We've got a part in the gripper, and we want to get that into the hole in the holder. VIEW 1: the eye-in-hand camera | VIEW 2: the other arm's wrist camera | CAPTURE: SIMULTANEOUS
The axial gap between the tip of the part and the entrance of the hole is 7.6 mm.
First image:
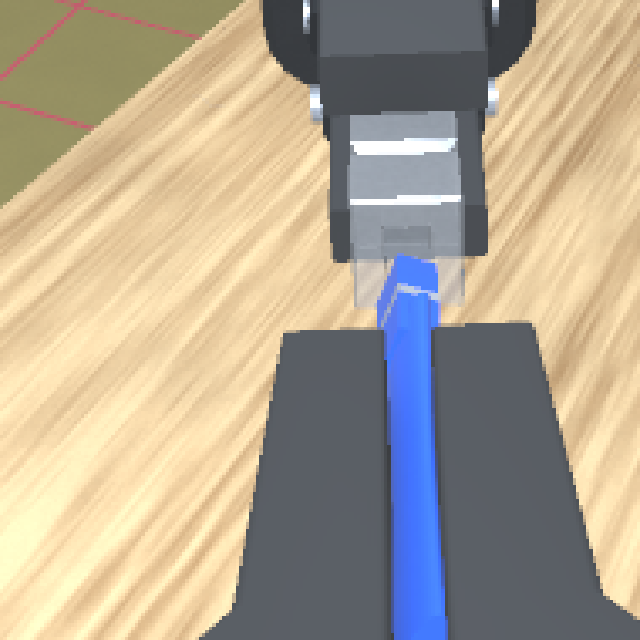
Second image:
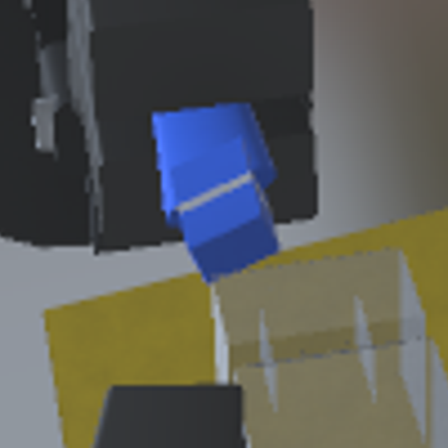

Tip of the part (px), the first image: [406, 282]
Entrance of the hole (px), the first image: [407, 255]
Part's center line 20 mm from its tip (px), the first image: [413, 469]
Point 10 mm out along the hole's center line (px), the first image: [410, 335]
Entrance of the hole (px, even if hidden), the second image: [307, 321]
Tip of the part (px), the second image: [234, 251]
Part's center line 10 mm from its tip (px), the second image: [212, 161]
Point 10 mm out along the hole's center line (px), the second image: [280, 223]
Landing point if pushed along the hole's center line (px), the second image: [252, 327]
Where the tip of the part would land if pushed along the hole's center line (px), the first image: [404, 223]
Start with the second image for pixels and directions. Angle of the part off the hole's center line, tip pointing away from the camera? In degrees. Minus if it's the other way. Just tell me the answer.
0
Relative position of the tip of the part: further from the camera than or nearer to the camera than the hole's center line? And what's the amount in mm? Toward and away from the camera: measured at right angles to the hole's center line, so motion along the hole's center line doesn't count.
1 mm nearer
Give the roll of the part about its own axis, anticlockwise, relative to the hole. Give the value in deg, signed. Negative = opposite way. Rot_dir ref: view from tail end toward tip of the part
-21
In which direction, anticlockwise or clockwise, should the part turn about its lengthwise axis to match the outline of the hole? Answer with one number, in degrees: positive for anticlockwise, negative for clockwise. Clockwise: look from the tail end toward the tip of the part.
+21
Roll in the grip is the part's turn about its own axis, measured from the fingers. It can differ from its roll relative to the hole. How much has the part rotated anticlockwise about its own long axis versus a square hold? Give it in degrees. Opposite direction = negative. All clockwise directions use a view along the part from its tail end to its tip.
-21
